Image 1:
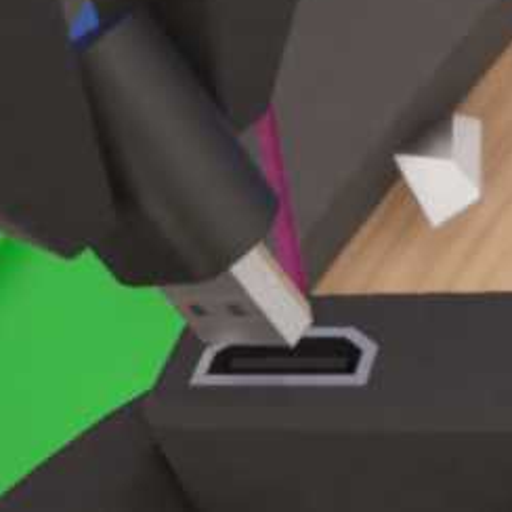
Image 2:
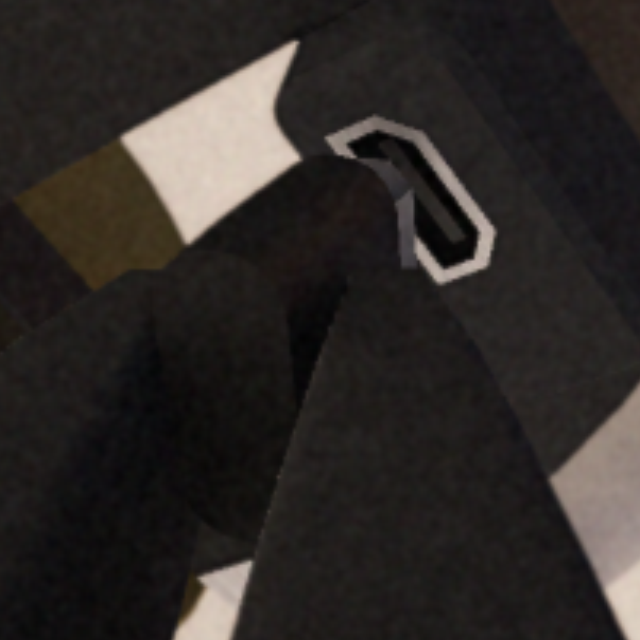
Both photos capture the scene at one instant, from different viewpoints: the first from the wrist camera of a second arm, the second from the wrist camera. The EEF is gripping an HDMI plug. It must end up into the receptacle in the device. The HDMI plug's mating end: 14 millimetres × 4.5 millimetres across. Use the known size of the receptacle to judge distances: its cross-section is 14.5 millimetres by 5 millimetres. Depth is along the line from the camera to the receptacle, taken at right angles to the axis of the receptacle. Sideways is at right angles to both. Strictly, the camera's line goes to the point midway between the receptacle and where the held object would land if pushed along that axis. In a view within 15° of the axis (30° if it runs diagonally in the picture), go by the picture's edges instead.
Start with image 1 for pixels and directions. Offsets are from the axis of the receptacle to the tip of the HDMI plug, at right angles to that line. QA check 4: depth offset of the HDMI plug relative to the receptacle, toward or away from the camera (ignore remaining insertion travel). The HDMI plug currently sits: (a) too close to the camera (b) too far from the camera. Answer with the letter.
a
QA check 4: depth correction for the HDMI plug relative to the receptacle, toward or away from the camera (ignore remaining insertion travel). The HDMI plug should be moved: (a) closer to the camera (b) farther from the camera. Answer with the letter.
b
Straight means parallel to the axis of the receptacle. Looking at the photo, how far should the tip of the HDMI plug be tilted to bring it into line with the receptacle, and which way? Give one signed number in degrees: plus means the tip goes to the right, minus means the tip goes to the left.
-19°
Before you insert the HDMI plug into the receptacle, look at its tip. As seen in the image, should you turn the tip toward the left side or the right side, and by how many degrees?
The left side, 19 degrees
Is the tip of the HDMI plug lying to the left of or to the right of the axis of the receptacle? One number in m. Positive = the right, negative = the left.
-0.0011
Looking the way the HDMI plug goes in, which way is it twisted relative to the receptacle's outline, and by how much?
Clockwise, 25°
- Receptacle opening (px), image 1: (285, 355)
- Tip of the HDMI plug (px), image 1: (262, 327)
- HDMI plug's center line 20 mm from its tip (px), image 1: (115, 139)
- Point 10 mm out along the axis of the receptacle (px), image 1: (254, 263)
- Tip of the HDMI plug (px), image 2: (389, 245)
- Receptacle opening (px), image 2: (421, 197)
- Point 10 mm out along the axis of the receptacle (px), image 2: (400, 282)
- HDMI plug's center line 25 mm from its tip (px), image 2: (248, 384)
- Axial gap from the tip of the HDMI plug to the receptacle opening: 0.0049 m
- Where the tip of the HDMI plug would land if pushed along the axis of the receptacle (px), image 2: (400, 205)
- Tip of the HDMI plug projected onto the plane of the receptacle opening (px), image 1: (278, 370)
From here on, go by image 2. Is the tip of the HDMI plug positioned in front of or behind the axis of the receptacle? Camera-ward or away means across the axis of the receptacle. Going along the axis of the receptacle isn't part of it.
Behind
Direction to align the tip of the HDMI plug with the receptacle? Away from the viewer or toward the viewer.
Toward
